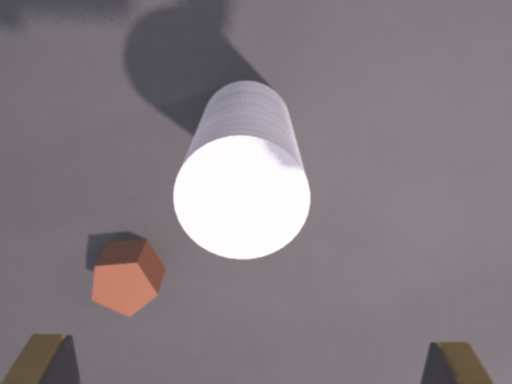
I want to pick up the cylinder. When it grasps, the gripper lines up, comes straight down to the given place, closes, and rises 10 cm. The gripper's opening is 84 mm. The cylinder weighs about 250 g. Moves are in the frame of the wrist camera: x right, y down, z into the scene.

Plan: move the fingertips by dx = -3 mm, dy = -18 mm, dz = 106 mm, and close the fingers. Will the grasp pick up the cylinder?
No

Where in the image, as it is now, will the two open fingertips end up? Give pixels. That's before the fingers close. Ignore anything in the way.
(160, 243) and (335, 247)

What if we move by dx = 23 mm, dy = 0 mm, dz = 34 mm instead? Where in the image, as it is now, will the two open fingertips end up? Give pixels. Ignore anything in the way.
(192, 323) and (453, 329)

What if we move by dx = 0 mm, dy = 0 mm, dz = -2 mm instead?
(74, 370) and (425, 377)

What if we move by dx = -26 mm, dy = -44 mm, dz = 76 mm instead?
(88, 188) and (291, 193)

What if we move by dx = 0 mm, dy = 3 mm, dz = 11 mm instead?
(95, 360) and (406, 366)

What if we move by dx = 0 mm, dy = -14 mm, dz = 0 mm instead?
(78, 306) and (422, 314)
